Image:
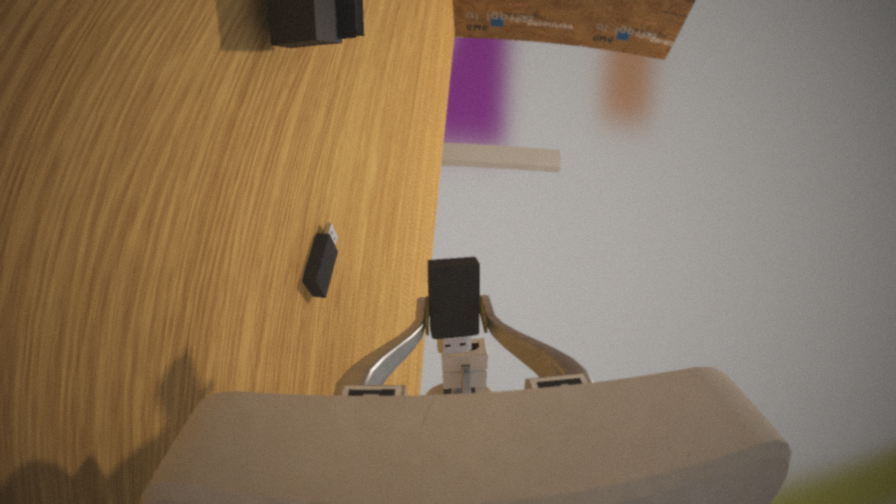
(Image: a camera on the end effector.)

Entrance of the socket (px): (463, 347)
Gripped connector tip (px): (454, 350)
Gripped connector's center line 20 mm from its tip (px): (453, 308)
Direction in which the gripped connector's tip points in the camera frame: [0.02, 0.93, 0.36]

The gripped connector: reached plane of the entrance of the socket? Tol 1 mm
No
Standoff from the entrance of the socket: 1.17 cm
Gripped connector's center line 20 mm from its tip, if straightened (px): (453, 313)
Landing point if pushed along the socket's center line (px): (455, 369)
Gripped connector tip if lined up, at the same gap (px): (463, 328)

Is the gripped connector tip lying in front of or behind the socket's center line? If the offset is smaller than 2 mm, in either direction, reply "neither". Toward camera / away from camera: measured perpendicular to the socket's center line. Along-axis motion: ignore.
In front

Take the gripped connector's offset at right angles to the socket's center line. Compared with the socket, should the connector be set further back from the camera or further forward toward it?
Further back

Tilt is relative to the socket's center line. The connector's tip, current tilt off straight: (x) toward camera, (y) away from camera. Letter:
x

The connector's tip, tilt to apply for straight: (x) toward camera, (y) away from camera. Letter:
y

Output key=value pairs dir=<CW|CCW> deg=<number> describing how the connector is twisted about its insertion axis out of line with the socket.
dir=CCW deg=6

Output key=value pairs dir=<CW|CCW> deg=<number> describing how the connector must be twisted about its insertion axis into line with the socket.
dir=CW deg=6

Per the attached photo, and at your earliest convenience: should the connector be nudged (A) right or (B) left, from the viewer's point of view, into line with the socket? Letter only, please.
A

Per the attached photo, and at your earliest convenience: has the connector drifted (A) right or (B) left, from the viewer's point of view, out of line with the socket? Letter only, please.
B
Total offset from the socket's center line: 1.47 cm
